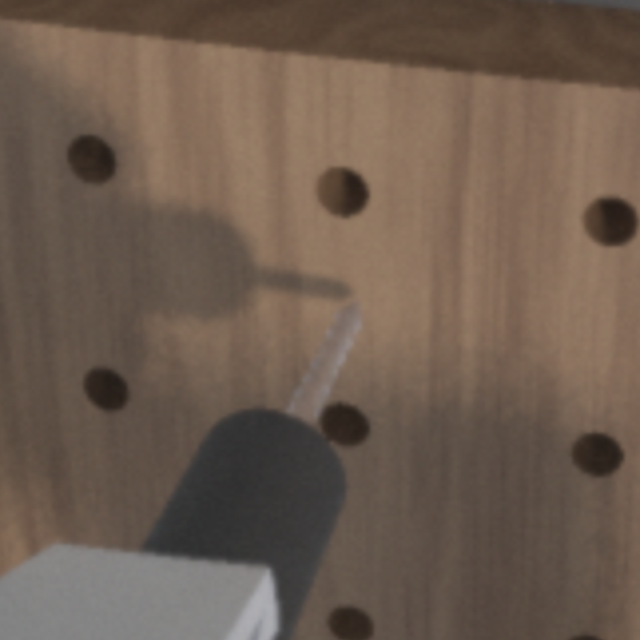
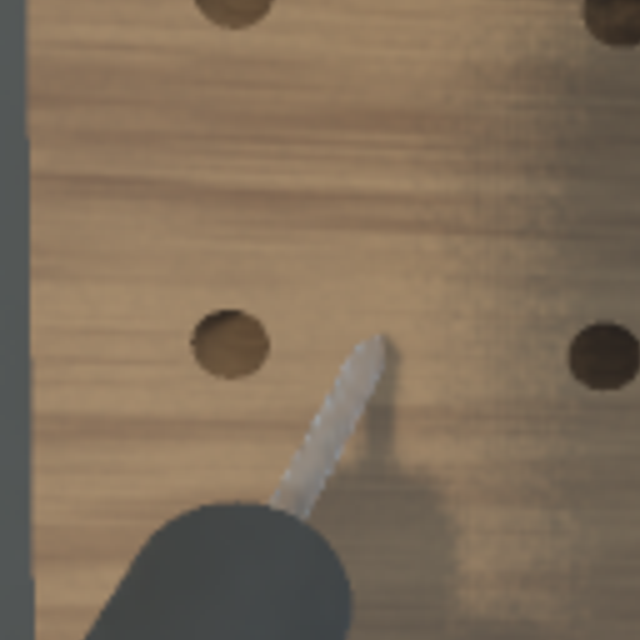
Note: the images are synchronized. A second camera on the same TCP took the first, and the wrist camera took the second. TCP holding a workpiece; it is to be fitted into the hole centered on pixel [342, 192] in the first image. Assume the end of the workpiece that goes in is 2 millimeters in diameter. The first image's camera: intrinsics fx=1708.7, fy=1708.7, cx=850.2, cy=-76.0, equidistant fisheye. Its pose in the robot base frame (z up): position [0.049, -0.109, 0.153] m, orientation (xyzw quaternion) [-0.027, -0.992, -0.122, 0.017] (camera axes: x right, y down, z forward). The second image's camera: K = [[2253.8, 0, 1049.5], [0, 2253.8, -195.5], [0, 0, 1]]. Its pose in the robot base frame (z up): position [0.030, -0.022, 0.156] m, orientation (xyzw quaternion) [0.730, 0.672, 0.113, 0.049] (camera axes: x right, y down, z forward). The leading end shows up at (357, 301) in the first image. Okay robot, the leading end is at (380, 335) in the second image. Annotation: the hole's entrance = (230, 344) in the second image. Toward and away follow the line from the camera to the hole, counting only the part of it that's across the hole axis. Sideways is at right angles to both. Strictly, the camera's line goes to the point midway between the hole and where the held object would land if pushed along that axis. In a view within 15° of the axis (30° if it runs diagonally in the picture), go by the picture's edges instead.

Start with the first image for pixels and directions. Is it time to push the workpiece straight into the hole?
Not yet. Tilt the workpiece's rear end 3° farther from the camera, pivoting on its leading end. Shift the workpiece 5 mm left and 7 mm closer to the camera. Then push it straight in.
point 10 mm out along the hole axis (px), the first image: (310, 245)
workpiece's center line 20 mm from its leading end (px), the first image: (298, 421)
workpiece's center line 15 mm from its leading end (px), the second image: (311, 466)
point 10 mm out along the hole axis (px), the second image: (182, 431)
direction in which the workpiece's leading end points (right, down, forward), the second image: [-0.06, -0.20, 0.98]
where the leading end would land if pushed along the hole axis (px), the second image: (385, 323)
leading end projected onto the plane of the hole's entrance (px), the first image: (361, 293)
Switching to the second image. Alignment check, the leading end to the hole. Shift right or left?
left
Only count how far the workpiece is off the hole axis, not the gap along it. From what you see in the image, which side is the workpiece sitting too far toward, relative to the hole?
The right
